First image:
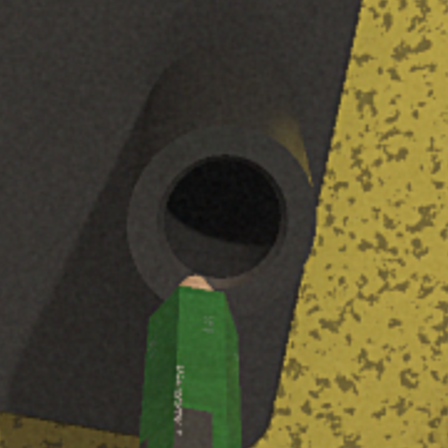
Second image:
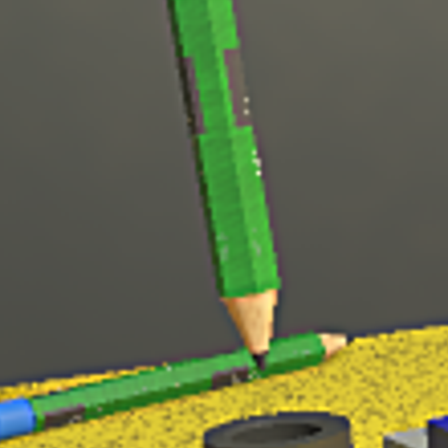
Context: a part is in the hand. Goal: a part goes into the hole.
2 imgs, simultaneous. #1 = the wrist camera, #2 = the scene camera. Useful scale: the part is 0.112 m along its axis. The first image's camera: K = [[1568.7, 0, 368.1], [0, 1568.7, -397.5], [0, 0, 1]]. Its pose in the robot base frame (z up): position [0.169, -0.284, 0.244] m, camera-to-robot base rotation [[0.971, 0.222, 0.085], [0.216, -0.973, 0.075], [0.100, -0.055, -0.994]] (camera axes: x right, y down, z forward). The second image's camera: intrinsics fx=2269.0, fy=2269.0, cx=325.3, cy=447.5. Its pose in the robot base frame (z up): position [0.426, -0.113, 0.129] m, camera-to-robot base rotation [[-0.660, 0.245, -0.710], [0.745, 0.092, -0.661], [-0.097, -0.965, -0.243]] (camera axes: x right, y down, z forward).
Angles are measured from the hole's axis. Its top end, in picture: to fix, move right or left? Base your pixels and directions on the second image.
right
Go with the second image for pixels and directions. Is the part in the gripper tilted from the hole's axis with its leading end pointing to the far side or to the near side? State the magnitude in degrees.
2° to the near side
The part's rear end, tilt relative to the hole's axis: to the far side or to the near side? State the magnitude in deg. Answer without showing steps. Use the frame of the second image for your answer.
2° to the far side
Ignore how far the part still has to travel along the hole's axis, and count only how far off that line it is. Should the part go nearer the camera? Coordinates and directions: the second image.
Yes
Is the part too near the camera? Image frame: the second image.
No
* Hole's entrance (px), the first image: [222, 221]
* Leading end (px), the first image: [194, 276]
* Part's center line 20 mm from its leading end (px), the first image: [192, 362]
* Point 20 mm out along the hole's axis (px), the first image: [223, 283]
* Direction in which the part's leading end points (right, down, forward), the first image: [-0.10, -0.02, 0.99]
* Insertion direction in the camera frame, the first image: [-0.10, 0.05, 0.99]
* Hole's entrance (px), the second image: [275, 429]
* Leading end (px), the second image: [262, 369]
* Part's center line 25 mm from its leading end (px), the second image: [234, 209]
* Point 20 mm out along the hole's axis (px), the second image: [262, 300]
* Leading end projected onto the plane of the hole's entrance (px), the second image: [268, 423]
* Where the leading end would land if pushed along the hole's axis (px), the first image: [195, 250]
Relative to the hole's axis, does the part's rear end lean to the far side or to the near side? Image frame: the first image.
Far side
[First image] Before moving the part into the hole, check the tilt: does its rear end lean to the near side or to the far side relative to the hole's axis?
Far side
